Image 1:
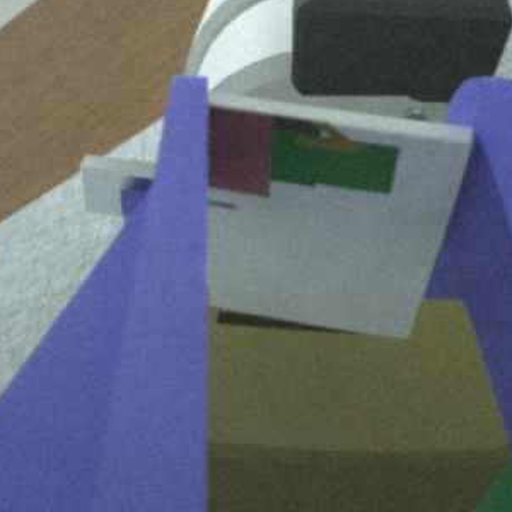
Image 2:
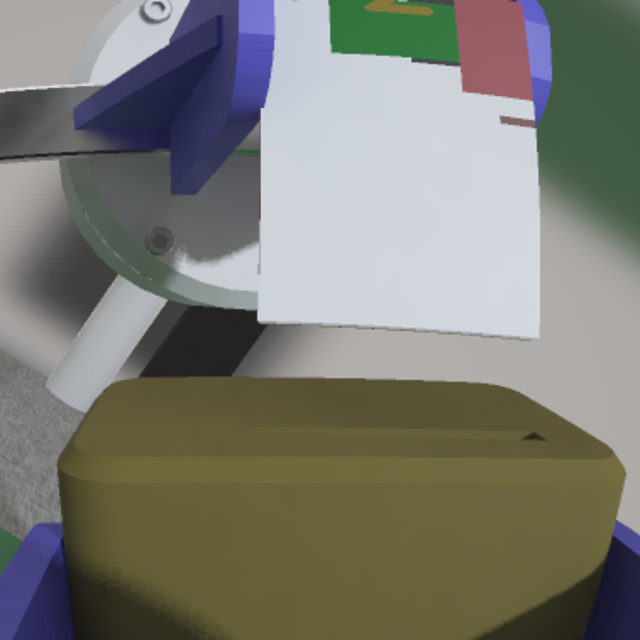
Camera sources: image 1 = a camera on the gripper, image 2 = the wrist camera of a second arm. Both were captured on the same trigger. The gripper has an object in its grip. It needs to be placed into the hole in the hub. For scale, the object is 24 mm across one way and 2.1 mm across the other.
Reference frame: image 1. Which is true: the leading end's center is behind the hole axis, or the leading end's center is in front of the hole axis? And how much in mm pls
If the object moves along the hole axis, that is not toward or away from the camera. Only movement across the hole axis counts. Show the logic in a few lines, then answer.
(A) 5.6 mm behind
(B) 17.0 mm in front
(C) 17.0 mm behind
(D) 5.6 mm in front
Image 1: leading end at (309, 317), hole at (309, 324)
Image 2: leading end at (400, 330), hole at (405, 433)
Let g be the gap along the axis, d the offset away from image 1's camera, and s the offset to the right in image 1
s ≈ -0.1 mm
In image 1 it looks 0.8 mm out along the axis: 0.67 g + 0.74 d = 0.8
In image 2 it looks 8.6 mm out along the axis: 0.96 g - 0.27 d - 0.06 s = 8.6
Solving: g = 7.4 mm, d = -5.6 mm
=> D
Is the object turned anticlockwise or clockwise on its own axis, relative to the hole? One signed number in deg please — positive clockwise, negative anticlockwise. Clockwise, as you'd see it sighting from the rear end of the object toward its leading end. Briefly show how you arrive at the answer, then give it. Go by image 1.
Across its leading end, its midline runs from (212, 299) to (408, 332)
Matched to the hole, that would run from (209, 310) to (408, 320)
So it's rolled about 8° clockwise
=> 8
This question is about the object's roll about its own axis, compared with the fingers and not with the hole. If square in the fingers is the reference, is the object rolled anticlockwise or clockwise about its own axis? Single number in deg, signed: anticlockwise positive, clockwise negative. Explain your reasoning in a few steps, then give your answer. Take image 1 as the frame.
Across its leading end, its midline runs from (212, 299) to (408, 332)
Square in the fingers, that would run from (208, 321) to (406, 310)
So it's rolled about 16° clockwise
=> -16
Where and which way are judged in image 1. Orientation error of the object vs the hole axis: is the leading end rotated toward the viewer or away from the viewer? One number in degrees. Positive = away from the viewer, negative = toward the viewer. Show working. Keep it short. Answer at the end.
Leading end at (309, 317)
30 mm back along its center line: (335, 133)
If it were straight, that would be at (341, 100)
The difference has a component of 29.1 px toward the viewer
At about 5.41 px/mm, that's 29.1 / 5.41 = 5.4 mm
Its rear end leans asin(5.4 / 30) = 10° that way, so its leading end points away from the viewer
=> 10
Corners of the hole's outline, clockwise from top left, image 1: (218, 310), (398, 322), (399, 335), (216, 323)
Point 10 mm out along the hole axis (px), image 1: (317, 271)
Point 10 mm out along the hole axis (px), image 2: (415, 305)
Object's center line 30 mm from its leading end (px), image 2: (393, 9)
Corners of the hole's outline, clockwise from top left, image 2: (250, 427), (533, 431), (546, 440), (252, 436)
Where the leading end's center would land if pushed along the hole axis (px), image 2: (394, 414)
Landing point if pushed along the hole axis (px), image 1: (302, 355)
